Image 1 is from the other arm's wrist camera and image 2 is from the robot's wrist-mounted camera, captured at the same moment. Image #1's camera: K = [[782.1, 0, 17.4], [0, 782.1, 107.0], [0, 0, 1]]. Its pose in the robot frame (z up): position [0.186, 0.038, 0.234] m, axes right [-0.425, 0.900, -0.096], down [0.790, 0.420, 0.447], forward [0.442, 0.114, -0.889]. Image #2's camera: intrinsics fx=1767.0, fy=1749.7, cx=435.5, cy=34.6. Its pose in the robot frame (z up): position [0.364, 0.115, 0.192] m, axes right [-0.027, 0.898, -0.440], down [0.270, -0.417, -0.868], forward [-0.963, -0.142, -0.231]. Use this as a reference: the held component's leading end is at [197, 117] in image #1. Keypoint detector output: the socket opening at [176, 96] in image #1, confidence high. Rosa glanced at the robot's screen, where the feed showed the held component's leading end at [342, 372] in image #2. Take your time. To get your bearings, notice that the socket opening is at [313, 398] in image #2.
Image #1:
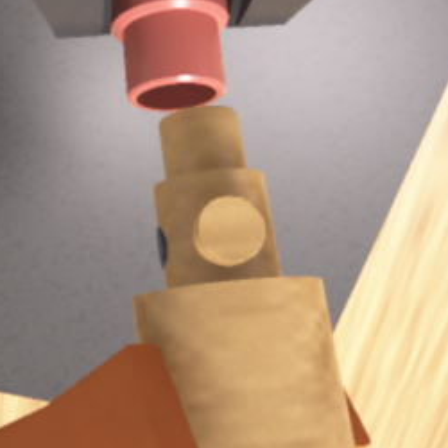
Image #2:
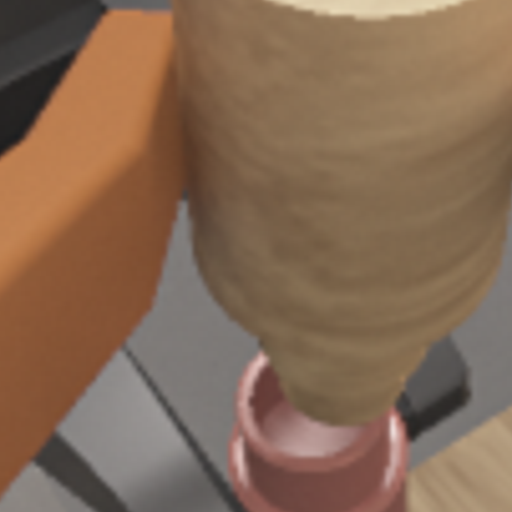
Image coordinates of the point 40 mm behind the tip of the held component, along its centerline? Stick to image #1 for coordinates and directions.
[246, 425]

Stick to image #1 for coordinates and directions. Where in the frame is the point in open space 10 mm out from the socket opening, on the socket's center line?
[182, 165]

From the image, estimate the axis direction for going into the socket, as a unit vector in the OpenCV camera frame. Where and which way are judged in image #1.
[-0.02, -0.94, 0.33]

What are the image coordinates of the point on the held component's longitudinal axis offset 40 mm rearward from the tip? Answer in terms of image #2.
[354, 94]

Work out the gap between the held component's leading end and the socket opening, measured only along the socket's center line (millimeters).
3 mm

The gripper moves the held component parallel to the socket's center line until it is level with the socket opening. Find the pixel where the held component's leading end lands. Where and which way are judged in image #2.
[343, 388]

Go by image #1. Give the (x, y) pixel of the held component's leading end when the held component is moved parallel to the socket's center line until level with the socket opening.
[194, 97]

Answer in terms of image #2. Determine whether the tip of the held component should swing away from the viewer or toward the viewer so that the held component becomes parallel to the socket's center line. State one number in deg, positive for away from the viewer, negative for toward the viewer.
0.7

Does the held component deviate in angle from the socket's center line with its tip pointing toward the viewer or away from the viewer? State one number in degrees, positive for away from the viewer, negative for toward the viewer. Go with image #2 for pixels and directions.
-0.7

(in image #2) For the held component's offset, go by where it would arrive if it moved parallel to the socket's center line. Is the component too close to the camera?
No.

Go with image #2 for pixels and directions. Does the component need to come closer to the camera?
Yes.

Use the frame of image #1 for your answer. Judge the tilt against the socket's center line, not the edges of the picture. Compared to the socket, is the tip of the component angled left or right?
Left.

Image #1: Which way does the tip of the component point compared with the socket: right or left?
Left

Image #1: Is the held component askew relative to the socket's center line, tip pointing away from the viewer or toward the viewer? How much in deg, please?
Toward, 1.2°
